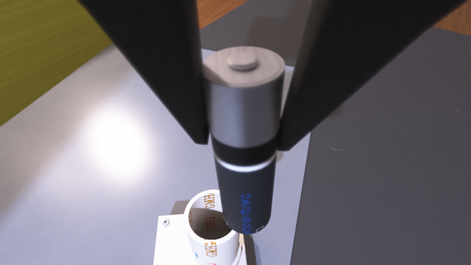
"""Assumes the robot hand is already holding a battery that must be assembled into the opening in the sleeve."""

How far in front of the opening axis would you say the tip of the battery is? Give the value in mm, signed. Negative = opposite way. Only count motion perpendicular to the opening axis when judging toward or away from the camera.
3.0
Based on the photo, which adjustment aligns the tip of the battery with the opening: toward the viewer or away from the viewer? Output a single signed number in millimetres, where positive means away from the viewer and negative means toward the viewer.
3.0
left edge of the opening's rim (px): (188, 214)
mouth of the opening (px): (212, 214)
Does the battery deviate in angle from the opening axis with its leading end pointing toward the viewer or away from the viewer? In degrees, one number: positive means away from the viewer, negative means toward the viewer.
-5
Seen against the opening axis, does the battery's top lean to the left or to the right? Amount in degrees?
5 degrees left
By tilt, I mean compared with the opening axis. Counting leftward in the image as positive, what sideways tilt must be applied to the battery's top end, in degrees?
-5°
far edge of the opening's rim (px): (214, 192)
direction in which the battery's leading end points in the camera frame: [0.05, 0.73, 0.68]
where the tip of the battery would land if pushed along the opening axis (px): (245, 221)
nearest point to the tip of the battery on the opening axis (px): (212, 203)
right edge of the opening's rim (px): (237, 215)
